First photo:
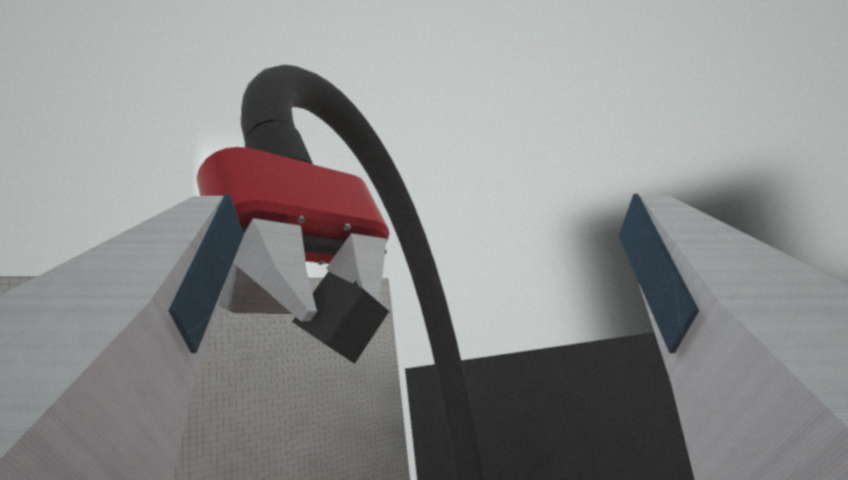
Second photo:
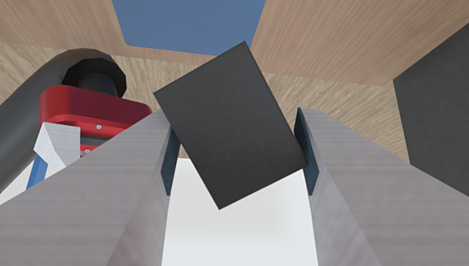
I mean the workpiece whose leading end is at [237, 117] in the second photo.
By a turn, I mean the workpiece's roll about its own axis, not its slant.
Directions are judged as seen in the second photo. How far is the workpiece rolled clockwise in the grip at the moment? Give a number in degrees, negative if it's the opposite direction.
-28
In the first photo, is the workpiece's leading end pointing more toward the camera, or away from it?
toward
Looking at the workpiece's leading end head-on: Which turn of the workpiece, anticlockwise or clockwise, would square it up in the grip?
anticlockwise
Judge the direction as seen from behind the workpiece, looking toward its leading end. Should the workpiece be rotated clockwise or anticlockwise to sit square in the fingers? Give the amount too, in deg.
clockwise, 28°
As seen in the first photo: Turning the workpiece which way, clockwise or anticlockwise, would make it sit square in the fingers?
anticlockwise
